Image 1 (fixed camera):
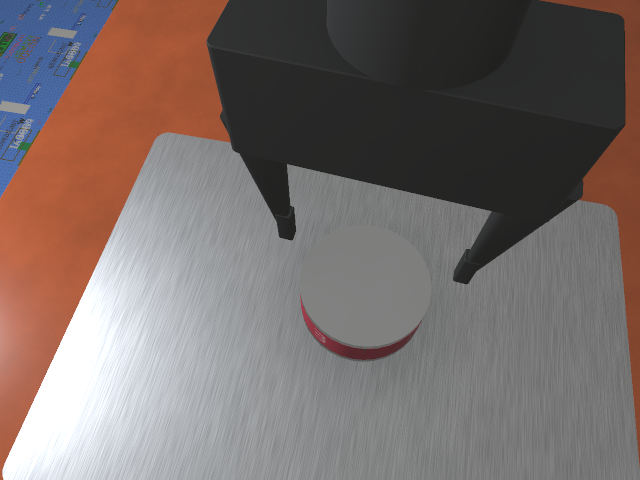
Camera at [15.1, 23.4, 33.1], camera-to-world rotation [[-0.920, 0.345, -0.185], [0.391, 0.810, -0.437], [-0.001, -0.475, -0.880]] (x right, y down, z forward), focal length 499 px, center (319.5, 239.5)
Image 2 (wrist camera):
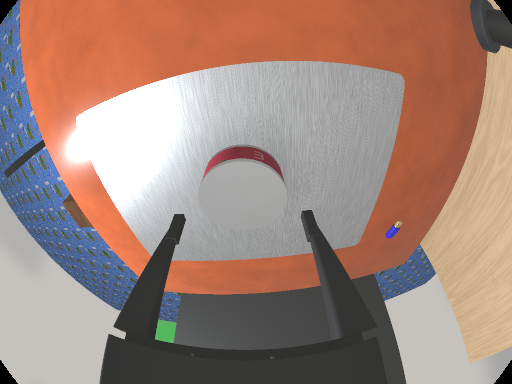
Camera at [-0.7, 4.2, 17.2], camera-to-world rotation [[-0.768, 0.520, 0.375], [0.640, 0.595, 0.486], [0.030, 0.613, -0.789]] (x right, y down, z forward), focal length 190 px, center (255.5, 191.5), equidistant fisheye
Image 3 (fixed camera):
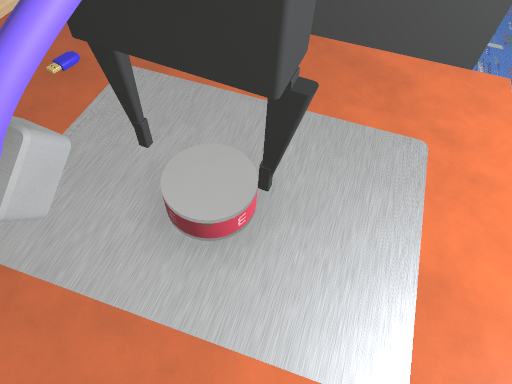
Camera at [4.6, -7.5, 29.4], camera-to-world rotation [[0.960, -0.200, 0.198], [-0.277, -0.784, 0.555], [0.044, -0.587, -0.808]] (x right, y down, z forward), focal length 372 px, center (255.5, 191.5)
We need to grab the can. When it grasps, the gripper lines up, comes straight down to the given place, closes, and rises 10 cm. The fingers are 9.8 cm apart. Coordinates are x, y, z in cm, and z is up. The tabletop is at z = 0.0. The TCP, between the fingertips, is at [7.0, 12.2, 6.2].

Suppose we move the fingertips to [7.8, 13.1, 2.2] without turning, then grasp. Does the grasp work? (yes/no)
yes
